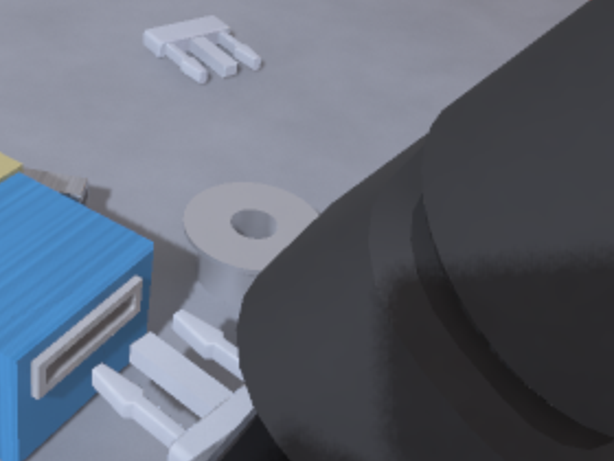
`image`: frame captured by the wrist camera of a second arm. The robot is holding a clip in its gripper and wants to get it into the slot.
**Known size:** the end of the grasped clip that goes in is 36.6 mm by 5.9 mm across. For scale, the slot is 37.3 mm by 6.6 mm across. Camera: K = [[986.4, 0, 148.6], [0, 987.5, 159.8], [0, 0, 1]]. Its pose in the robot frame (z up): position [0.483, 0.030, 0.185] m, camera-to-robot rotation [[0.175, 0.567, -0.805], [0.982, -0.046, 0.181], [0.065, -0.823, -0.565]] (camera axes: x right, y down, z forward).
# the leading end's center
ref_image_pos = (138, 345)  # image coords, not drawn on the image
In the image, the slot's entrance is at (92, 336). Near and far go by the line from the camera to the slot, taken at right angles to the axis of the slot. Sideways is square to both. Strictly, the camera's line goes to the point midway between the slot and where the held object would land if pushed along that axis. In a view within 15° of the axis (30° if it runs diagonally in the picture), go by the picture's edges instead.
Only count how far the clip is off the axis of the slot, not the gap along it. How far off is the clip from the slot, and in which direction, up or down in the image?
4.1 mm up
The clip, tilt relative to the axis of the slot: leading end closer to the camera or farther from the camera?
farther
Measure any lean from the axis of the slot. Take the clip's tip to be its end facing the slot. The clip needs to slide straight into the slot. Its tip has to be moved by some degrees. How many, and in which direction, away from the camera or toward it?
5 degrees, toward the camera.
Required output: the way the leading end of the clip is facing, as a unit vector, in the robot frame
[-0.81, -0.58, 0.00]
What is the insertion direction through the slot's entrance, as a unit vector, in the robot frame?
[-0.73, -0.69, 0.00]
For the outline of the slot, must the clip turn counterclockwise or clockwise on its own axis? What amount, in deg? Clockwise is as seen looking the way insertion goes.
0°
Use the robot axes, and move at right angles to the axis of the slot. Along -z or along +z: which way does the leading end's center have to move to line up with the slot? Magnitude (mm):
-z, 3.6 mm
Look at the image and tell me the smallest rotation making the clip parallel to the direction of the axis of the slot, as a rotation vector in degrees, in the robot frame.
[0, 0, 8]
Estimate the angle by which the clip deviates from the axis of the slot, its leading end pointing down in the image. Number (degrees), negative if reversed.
-6
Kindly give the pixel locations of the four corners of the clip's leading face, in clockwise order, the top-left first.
(92, 369), (183, 307), (181, 324), (91, 386)
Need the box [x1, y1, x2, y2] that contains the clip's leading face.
[91, 307, 183, 386]
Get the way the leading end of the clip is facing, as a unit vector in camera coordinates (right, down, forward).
[-0.71, -0.44, 0.55]
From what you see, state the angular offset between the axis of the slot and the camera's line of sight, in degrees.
64°
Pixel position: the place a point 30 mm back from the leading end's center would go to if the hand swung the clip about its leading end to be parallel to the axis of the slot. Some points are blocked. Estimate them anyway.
(237, 403)
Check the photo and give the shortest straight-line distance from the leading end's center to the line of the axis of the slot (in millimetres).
4.3 mm
